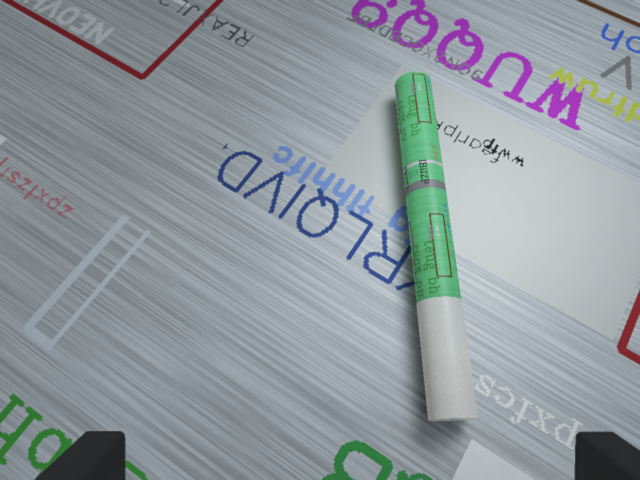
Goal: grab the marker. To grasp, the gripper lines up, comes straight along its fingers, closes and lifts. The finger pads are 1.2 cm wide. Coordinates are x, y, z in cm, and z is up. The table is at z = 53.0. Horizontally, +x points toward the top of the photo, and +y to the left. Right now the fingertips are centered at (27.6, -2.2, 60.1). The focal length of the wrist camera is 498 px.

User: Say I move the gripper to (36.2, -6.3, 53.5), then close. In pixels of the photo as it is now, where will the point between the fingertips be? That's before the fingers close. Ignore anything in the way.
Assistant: (436, 221)

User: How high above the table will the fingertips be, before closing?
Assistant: 0.5 cm

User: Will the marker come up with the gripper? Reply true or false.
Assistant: true
